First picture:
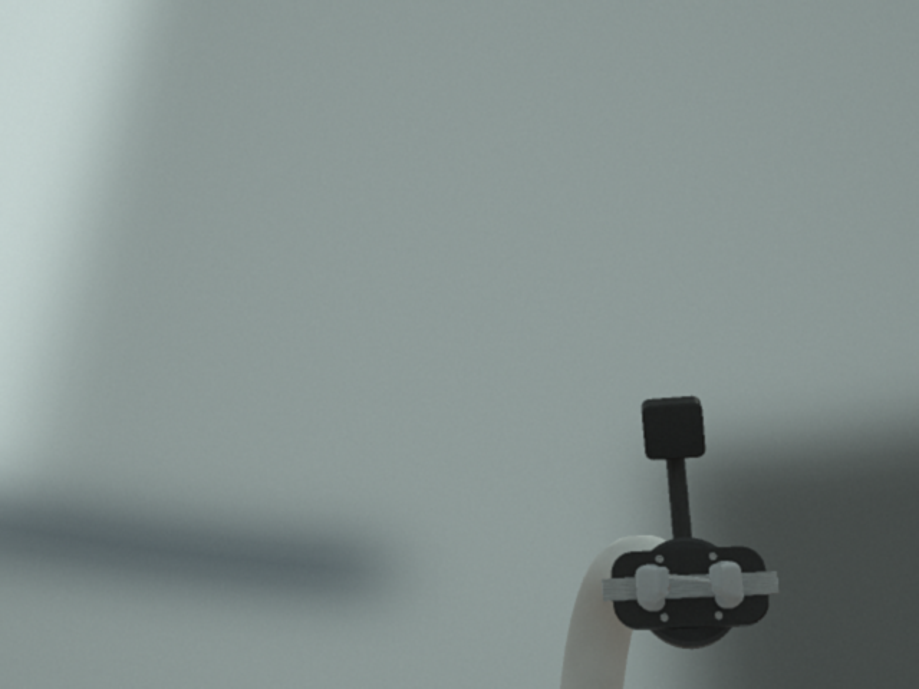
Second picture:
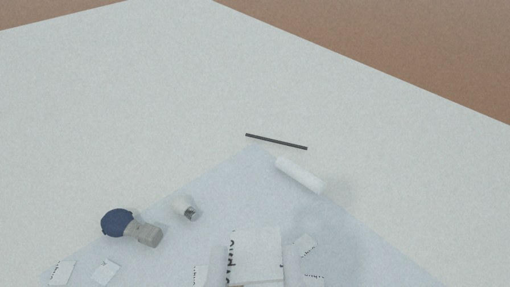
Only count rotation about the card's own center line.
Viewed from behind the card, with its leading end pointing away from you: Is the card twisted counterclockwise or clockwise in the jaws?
Counterclockwise

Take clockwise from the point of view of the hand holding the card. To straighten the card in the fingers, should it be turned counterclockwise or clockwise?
Clockwise

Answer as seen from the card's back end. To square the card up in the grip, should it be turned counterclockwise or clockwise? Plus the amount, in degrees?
8.3° clockwise

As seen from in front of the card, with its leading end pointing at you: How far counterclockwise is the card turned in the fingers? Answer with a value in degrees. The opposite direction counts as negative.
-8.3
